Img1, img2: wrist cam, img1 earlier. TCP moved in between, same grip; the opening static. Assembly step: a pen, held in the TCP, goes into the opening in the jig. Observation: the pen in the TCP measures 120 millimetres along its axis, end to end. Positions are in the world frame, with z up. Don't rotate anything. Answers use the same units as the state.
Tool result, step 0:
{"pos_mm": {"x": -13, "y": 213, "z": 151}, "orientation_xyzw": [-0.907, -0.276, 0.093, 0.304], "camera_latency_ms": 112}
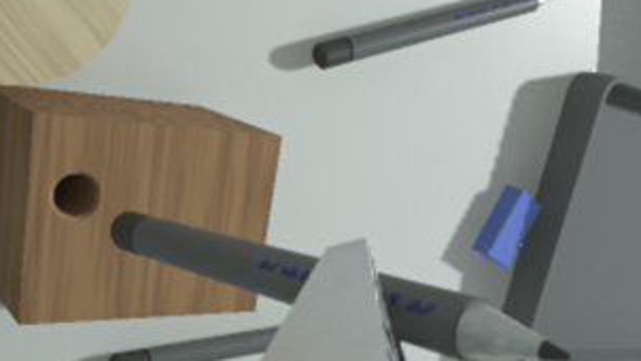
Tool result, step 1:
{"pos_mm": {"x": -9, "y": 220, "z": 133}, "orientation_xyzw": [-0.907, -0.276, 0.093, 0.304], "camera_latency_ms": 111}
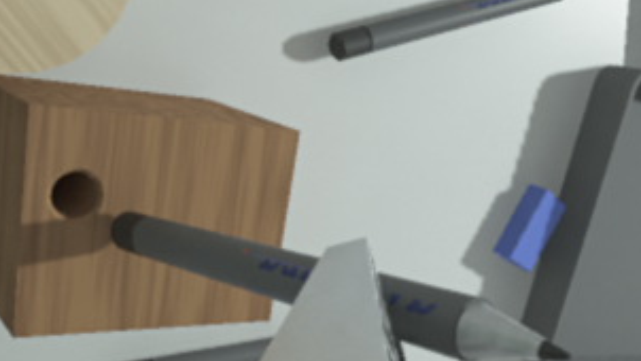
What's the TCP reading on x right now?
-9

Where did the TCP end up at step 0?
{"x": -13, "y": 213, "z": 151}

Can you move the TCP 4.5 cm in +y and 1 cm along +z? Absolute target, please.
{"x": -9, "y": 265, "z": 143}
